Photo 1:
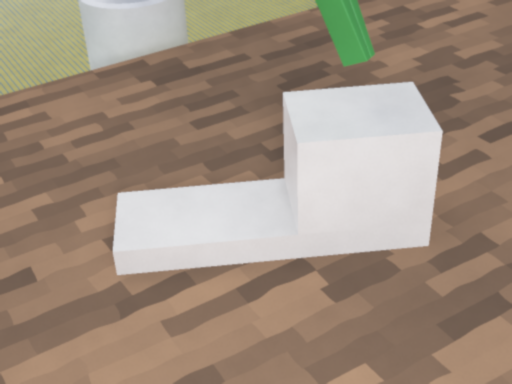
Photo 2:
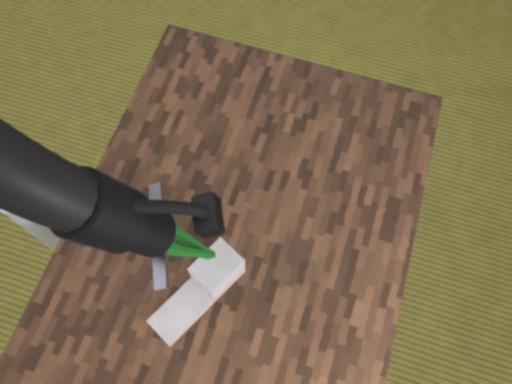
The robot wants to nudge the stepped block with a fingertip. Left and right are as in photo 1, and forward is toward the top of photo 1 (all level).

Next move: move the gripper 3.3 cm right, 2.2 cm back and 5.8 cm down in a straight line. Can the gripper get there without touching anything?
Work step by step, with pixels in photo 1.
Path of the gripper's tip: (359, 60) to (427, 187)
Height above the table: 8.8 cm to 3.0 cm
After 2.4 cm, a finger hits the stepped block at (367, 109).
Answer: No.
